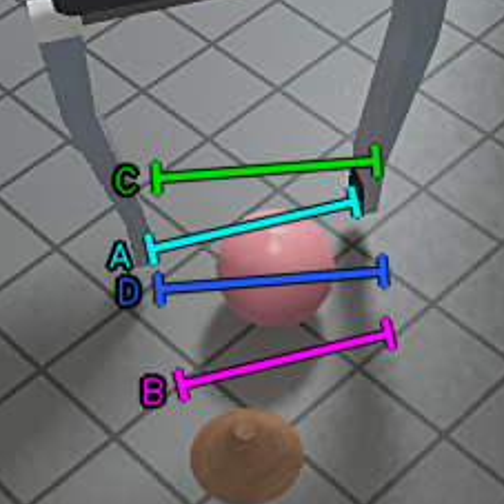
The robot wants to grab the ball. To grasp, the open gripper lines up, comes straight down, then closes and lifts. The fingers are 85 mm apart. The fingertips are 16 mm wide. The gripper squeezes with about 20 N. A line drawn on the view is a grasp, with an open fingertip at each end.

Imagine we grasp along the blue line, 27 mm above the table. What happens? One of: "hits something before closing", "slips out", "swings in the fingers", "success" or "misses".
success
